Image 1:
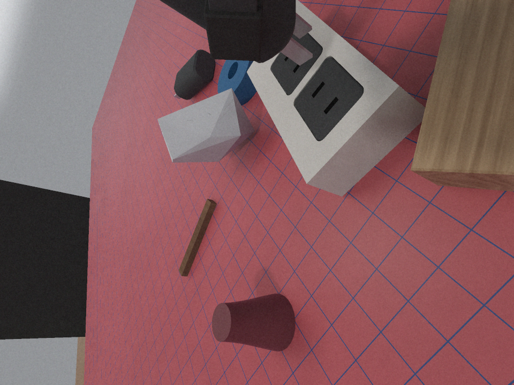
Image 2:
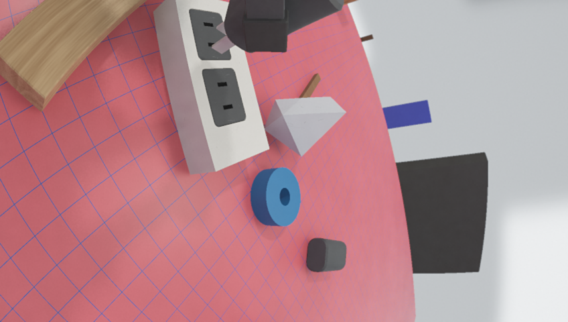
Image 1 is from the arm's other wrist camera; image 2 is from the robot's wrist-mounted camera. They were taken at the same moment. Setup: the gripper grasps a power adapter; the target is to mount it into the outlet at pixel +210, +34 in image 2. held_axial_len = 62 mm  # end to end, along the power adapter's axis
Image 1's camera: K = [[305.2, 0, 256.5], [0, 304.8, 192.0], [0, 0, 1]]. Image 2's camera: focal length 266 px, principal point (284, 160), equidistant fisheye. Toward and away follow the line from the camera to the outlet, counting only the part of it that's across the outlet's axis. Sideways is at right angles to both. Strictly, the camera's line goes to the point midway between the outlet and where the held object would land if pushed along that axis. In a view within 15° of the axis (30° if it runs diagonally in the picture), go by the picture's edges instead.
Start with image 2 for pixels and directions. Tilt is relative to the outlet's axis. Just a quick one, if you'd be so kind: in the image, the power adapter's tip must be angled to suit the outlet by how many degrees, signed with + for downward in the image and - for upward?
-4°

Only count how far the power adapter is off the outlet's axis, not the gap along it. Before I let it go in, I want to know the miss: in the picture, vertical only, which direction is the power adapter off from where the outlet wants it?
Down

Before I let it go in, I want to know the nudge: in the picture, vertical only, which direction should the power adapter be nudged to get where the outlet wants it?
Up

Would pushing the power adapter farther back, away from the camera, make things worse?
No

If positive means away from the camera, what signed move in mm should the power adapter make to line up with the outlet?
+13.8 mm

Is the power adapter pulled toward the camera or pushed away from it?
pulled

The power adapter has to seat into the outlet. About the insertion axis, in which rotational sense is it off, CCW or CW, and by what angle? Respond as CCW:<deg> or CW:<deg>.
CW:31
